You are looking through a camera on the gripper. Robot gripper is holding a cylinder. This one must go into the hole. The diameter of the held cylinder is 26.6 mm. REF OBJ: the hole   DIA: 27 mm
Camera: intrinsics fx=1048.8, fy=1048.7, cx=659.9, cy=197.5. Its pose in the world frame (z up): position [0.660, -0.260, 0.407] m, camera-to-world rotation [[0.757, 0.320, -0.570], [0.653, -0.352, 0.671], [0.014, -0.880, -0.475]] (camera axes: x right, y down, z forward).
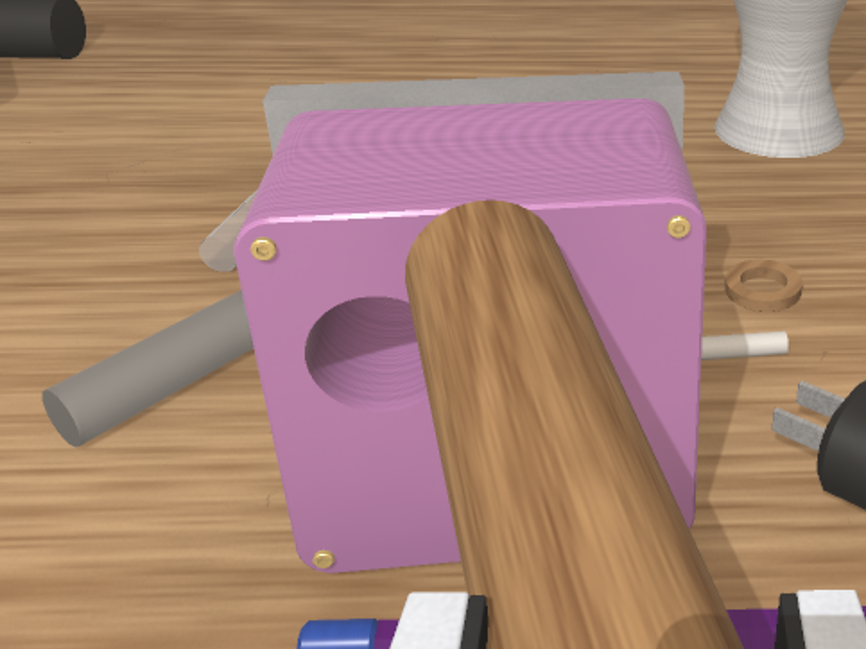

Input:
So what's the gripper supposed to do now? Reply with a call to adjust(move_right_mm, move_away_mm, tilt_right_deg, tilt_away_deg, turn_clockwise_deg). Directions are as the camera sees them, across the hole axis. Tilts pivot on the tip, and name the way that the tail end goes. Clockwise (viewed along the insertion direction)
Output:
adjust(-16.4, 27.6, -10, 2, 0)

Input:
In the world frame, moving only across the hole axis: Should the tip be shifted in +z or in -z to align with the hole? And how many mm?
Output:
-z, 24.2 mm

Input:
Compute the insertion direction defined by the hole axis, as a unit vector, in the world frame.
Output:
[-0.75, 0.67, 0.00]

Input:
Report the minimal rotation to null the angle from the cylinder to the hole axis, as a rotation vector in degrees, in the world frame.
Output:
[0, 0, -10]
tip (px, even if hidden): (481, 262)
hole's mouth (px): (378, 355)
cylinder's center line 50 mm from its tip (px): (542, 448)
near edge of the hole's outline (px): (383, 296)
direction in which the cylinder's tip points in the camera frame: [-0.31, -0.45, 0.84]
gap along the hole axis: 7.9 mm
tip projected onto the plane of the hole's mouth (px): (482, 239)
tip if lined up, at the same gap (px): (374, 381)
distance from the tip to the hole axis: 32.1 mm
